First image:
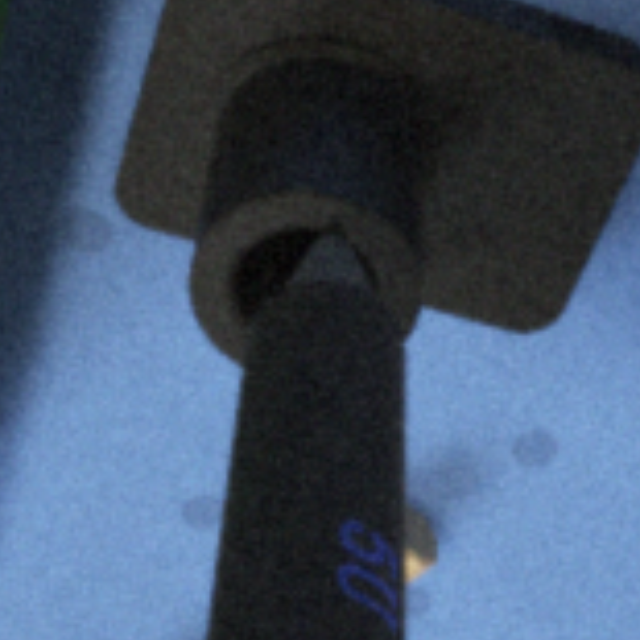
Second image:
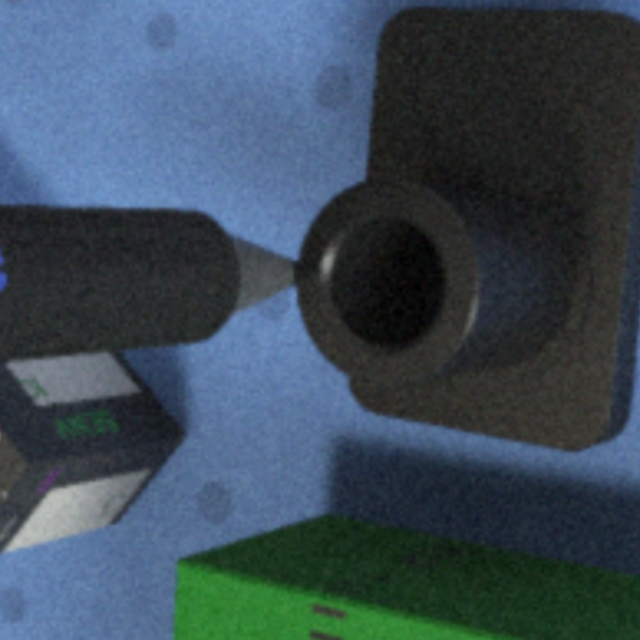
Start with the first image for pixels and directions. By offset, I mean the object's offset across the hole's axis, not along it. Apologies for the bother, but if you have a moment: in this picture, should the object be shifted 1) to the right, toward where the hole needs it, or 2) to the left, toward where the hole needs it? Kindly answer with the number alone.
2
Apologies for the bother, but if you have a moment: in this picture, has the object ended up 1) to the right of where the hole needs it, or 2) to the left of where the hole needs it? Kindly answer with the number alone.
1
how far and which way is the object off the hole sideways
2 mm right
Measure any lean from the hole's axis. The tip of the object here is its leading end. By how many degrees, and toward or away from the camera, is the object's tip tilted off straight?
3 degrees, away from the camera.
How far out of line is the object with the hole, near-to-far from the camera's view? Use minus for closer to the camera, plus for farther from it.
-9 mm
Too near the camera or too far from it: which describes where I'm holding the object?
Too near the camera.
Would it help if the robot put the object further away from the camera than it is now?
Yes
